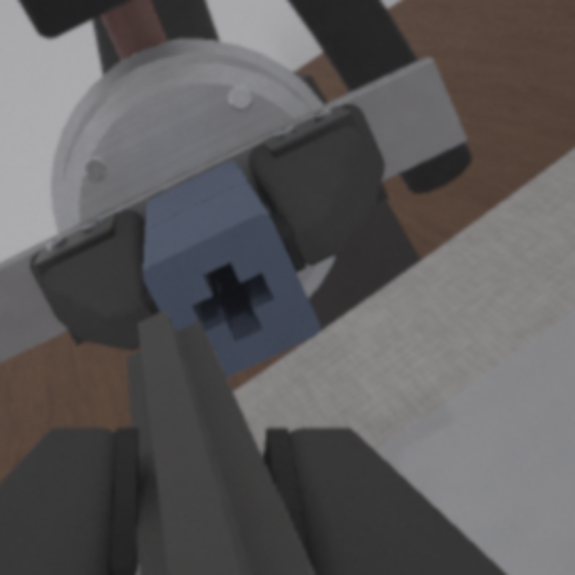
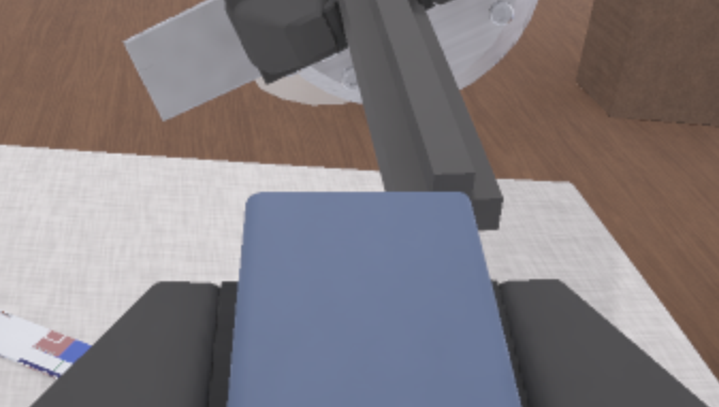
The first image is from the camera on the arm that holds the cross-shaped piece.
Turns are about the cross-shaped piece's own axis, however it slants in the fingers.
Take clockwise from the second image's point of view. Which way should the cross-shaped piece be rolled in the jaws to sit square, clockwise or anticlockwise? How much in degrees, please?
anticlockwise, 26.9°
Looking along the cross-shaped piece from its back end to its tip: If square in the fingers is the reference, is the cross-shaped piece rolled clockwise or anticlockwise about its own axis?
anticlockwise
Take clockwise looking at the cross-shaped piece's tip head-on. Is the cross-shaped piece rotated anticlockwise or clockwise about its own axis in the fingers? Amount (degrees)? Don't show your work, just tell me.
clockwise, 26.9°
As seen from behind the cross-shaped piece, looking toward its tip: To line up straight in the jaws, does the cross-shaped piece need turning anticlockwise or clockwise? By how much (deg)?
clockwise, 26.9°
